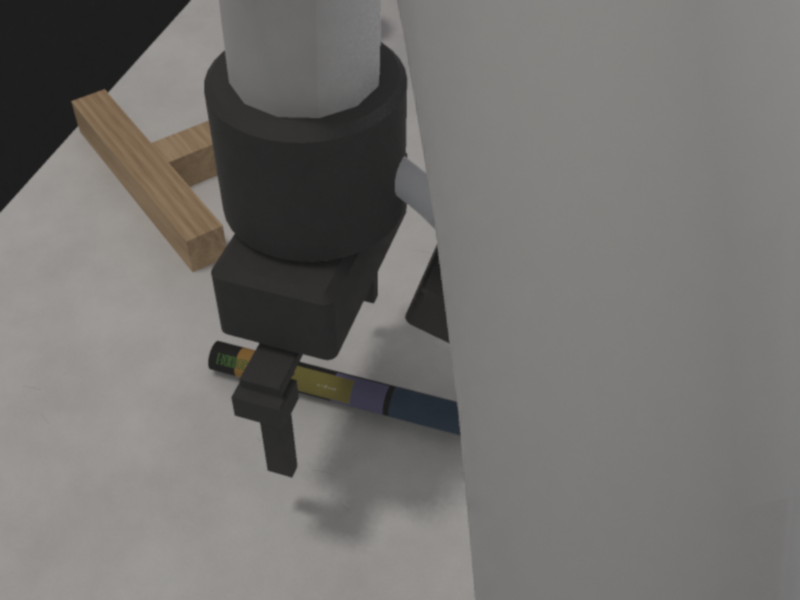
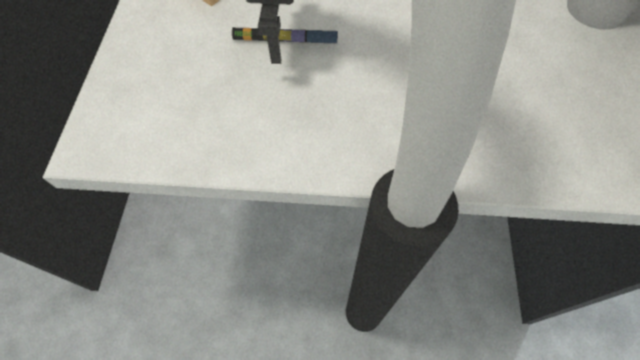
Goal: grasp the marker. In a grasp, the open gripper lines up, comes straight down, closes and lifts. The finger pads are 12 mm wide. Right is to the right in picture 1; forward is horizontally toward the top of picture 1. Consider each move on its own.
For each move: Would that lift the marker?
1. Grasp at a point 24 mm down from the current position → Yes.
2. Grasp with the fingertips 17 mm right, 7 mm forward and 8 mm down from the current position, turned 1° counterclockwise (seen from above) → No.
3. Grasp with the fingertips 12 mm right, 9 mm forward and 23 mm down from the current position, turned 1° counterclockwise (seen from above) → Yes.
